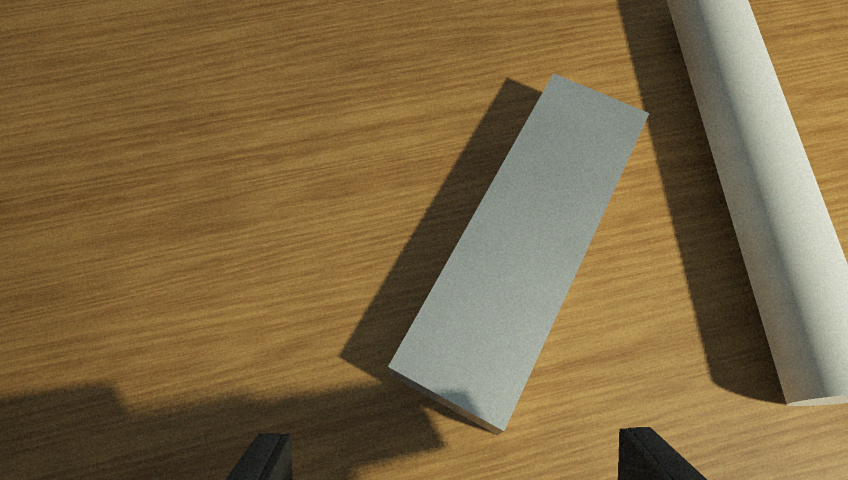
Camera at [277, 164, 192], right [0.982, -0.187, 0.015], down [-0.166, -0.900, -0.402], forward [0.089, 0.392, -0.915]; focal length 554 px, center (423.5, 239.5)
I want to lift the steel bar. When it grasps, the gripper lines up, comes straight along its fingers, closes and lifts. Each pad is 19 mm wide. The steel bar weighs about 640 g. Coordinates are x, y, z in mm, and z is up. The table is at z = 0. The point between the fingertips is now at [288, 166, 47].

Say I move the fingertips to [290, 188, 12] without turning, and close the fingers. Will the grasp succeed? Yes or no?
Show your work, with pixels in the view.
Open fingertips: [314, 396] and [563, 393]
Their height above the table: 12 mm
Way in: clear.
The fingers overlap it by 8 mm from their tips.
They meet a corner or a slope.
That's too steep for friction to hold.
Answer: No

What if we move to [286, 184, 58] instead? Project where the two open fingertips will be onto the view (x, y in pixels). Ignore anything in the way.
[267, 390] and [600, 385]

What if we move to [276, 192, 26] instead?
[257, 387] and [527, 383]

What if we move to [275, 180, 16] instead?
[264, 433] and [528, 429]

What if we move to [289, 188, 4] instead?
[316, 400] and [555, 396]

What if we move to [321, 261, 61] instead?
[367, 98] and [637, 97]

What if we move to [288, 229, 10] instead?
[297, 279] and [523, 277]

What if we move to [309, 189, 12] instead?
[374, 382] and [620, 378]
